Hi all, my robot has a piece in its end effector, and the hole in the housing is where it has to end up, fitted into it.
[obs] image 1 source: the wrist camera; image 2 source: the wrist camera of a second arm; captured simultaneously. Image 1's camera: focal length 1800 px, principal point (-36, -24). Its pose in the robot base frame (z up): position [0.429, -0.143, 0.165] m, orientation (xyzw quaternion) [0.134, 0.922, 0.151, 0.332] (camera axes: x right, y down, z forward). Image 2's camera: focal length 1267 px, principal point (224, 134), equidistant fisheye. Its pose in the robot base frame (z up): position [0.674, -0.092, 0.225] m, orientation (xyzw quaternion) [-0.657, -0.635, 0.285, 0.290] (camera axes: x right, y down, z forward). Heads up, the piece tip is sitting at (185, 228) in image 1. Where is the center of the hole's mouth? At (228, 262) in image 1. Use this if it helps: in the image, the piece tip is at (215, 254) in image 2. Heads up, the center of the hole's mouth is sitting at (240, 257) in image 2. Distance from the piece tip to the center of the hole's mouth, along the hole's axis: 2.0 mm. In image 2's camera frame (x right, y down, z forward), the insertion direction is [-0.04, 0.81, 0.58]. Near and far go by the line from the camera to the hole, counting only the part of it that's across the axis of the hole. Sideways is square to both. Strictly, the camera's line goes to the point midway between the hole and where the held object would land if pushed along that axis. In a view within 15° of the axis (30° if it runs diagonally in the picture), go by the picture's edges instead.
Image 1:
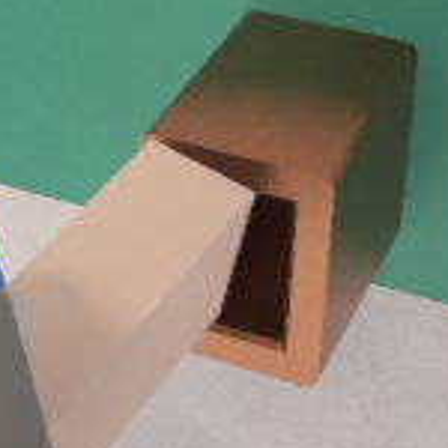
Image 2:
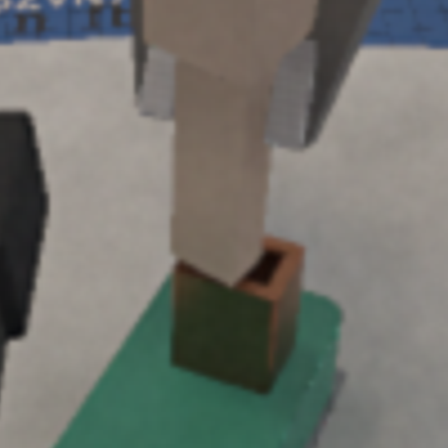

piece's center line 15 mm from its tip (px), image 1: (94, 329)
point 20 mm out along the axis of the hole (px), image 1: (135, 400)
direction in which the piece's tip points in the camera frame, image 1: [0.55, -0.42, 0.72]
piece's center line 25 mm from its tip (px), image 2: (222, 155)
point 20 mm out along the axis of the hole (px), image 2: (245, 172)
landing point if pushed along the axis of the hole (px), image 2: (215, 262)
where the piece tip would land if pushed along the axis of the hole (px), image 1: (194, 216)
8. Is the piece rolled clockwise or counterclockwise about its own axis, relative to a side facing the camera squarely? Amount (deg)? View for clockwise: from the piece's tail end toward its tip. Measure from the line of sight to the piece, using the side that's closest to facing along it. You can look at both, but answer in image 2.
31.7° clockwise
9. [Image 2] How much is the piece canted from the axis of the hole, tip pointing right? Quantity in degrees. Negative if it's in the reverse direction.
-0.7
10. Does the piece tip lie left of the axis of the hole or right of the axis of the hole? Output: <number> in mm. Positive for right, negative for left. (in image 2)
-5
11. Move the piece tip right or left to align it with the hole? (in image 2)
right
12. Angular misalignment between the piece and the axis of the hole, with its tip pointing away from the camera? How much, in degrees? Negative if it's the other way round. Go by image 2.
6.5
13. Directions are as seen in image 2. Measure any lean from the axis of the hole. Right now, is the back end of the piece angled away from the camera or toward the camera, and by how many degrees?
Toward the camera, 6.5 degrees
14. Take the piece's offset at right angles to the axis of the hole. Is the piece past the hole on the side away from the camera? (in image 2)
No
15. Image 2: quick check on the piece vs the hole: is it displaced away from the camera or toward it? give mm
toward the camera, 2 mm
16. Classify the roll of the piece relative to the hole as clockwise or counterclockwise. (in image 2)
clockwise
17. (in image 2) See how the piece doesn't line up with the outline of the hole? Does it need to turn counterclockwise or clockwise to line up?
counterclockwise
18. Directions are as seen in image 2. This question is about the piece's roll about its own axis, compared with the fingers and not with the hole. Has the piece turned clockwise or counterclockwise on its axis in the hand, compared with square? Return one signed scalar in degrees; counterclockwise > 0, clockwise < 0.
-12.4
